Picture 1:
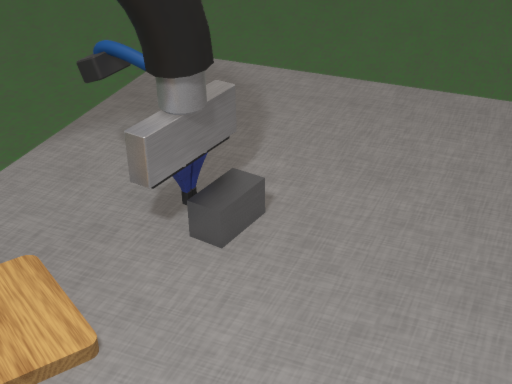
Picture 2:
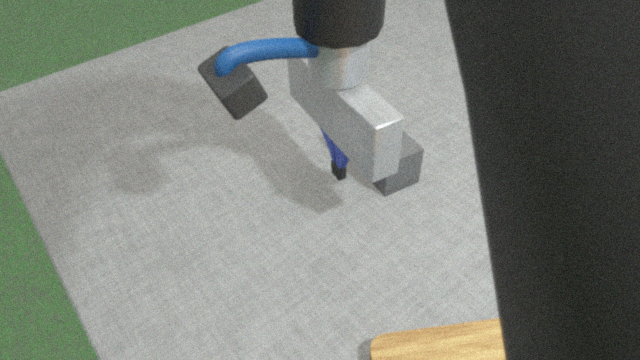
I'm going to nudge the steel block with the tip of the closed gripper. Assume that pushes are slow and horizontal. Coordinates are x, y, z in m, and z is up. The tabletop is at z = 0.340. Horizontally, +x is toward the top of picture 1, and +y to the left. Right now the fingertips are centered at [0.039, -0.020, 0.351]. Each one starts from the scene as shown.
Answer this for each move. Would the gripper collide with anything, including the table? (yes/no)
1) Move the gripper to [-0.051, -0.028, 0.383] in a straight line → yes
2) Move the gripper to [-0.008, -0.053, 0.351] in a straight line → yes
